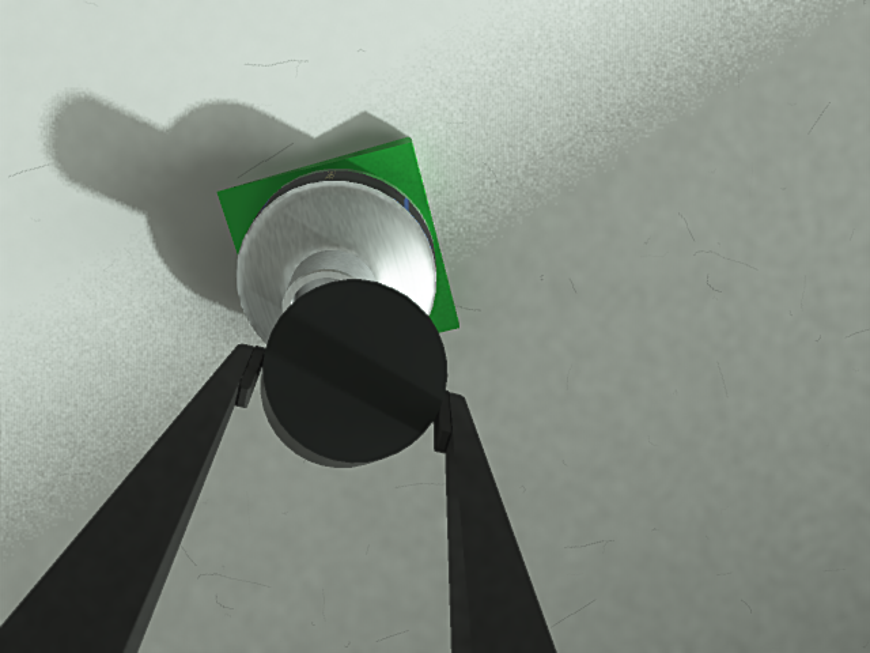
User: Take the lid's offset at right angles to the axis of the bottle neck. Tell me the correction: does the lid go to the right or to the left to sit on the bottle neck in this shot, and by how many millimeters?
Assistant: To the left, 6.9 millimeters
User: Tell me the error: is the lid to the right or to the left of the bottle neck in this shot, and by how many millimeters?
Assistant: To the right, 6.9 millimeters
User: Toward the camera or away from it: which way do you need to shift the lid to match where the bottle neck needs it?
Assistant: Away
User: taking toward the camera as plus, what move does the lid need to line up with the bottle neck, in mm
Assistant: -21.0 mm
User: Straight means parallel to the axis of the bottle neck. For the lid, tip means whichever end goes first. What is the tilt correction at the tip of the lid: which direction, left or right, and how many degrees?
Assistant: Right, 3°
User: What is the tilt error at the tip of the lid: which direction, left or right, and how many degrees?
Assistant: Left, 3°
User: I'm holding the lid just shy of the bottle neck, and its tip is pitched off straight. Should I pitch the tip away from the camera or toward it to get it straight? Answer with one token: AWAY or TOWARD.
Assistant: TOWARD
